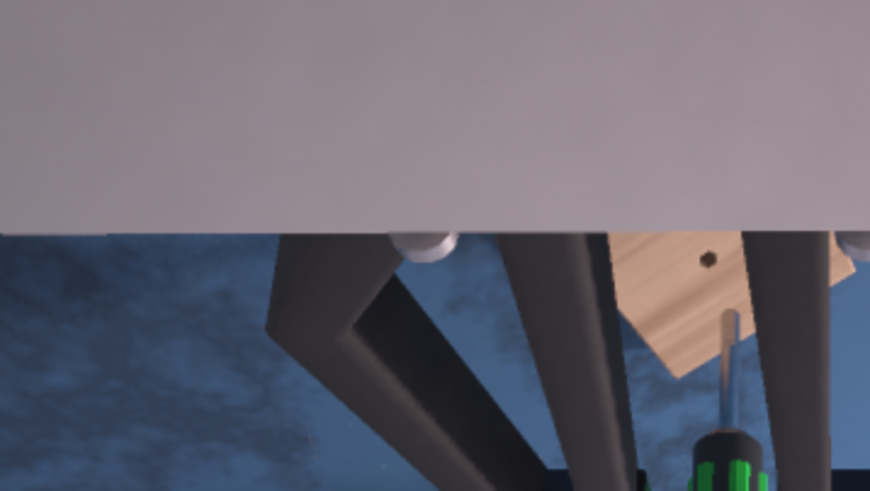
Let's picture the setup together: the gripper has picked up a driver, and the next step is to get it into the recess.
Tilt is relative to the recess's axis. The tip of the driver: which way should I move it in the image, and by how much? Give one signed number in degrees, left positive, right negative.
20°
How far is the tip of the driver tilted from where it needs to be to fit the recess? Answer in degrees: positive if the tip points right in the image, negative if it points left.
+20°
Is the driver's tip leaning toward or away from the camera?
It's leaning toward the camera.
